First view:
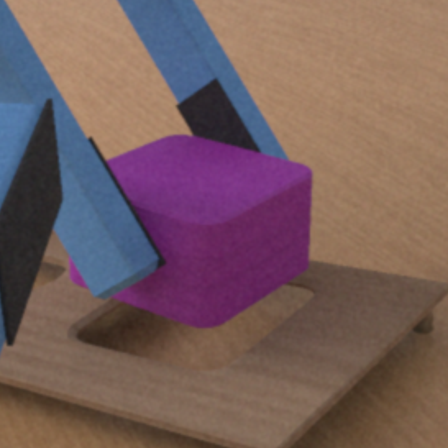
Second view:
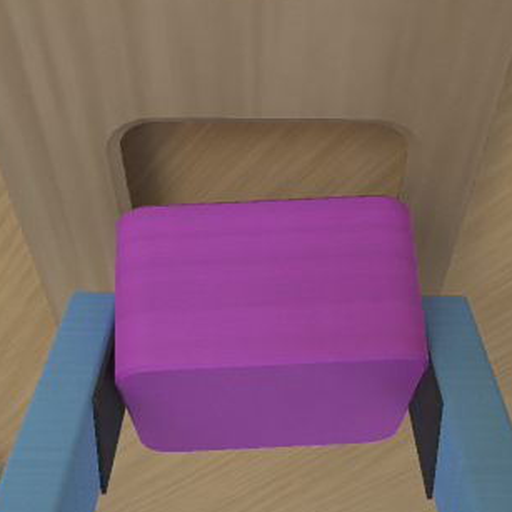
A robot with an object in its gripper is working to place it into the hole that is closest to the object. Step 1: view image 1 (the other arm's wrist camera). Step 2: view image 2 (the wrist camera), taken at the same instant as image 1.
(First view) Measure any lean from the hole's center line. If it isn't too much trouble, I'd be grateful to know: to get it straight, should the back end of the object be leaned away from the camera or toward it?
Away
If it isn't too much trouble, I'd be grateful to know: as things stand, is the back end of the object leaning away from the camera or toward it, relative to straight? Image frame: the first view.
Toward
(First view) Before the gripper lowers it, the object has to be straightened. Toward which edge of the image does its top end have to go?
Left
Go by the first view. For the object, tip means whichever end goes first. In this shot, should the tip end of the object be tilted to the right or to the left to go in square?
It should be tilted to the right.
